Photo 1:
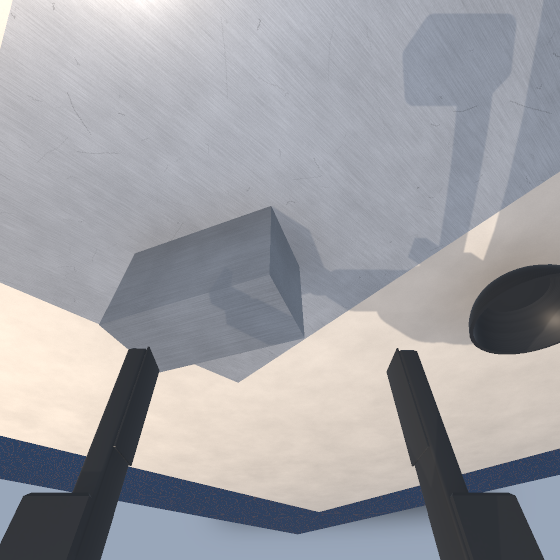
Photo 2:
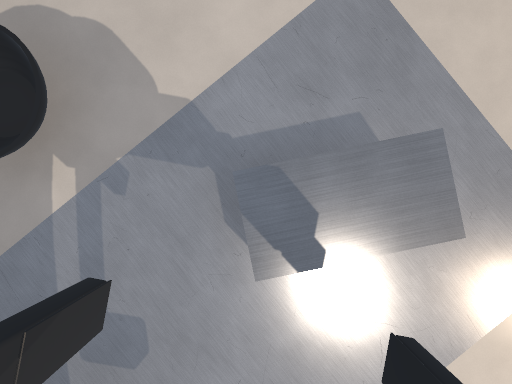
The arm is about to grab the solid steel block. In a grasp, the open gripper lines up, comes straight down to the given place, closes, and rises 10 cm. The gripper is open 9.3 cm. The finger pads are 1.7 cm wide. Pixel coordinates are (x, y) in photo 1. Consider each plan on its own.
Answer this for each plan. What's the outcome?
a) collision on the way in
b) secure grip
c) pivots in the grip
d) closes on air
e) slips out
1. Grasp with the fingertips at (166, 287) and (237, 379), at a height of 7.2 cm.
d
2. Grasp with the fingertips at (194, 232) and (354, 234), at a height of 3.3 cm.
e
